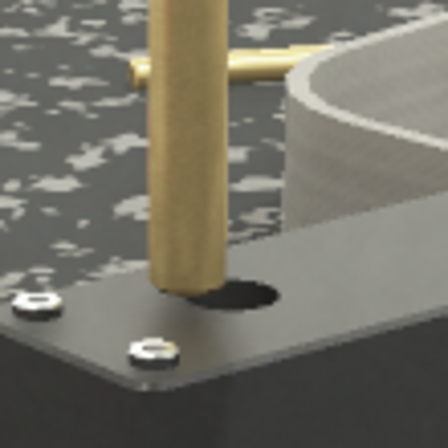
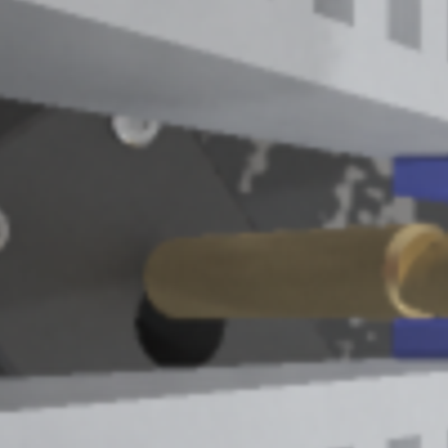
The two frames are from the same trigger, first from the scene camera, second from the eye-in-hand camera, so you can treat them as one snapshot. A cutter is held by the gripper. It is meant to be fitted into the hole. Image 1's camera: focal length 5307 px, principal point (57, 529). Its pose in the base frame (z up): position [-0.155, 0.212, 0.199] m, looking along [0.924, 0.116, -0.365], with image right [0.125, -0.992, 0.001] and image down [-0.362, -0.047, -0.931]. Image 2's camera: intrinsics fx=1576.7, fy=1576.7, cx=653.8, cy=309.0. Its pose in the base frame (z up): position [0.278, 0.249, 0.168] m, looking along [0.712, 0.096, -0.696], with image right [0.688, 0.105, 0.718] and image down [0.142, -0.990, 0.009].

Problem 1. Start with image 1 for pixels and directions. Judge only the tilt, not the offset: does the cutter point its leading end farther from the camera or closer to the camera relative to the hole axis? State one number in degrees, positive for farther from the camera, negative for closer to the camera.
0
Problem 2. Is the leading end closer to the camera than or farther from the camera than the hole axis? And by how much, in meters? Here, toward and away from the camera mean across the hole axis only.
0.0014 m closer
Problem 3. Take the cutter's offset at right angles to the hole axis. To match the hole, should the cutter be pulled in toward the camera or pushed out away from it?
Pushed out
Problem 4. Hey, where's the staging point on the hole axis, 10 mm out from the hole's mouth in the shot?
(233, 202)
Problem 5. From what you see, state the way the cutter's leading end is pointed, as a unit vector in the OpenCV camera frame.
[0.01, 0.93, 0.36]
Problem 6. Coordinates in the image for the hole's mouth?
(231, 295)
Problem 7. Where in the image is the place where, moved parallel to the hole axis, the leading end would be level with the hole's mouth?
(187, 299)
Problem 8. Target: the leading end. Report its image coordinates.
(187, 286)
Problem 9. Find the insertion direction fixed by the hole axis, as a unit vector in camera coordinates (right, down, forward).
[0.00, 0.93, 0.36]
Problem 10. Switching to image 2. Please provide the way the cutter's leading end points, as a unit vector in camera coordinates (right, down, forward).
[-0.72, 0.00, 0.69]
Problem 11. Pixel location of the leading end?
(177, 277)
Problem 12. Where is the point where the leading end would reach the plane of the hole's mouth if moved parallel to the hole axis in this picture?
(170, 278)
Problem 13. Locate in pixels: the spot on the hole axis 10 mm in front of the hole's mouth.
(234, 324)
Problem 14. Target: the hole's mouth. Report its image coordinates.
(181, 323)
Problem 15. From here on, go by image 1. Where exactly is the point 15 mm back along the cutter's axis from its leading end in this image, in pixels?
(188, 146)
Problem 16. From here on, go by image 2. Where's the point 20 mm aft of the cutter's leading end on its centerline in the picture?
(289, 274)
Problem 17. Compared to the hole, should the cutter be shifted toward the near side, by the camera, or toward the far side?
Toward the far side, 1.2 mm.
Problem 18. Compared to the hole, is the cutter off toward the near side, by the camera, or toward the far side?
Toward the near side, 1.2 mm.
